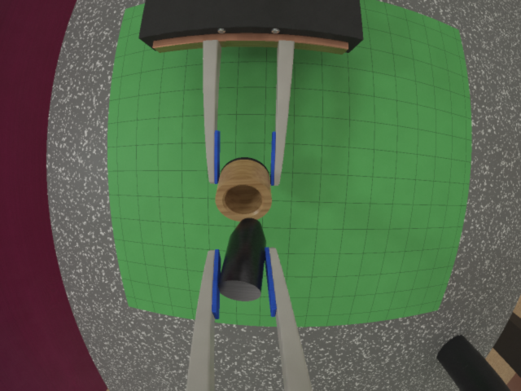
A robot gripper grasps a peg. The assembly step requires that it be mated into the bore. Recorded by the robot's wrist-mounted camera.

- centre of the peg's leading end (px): x=250, y=225
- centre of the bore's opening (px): x=243, y=201
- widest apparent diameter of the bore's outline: 38 px
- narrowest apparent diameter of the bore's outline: 29 px
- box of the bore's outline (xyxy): [224, 186, 262, 215]
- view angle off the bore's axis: 40 degrees
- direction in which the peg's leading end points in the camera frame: [0.10, -0.62, 0.78]
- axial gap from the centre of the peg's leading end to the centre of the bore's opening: 14 mm
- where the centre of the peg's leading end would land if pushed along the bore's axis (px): x=250, y=209
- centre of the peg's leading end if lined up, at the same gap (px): x=242, y=218
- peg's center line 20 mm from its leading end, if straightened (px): x=250, y=253
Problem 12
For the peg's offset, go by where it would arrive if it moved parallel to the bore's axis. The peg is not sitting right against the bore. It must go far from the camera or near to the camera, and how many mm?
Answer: Near to the camera, by 6 mm.
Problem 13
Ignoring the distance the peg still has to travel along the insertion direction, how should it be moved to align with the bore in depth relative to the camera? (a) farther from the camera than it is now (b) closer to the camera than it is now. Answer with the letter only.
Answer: b
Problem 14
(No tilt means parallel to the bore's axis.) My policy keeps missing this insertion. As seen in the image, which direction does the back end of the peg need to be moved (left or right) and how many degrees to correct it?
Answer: Right, 6 degrees
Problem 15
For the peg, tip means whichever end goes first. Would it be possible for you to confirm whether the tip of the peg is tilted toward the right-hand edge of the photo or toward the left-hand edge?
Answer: It is tilted toward the right-hand edge.
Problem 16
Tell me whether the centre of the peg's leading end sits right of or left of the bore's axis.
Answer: right
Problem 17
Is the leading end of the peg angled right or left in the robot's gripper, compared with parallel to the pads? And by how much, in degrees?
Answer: 10 degrees right
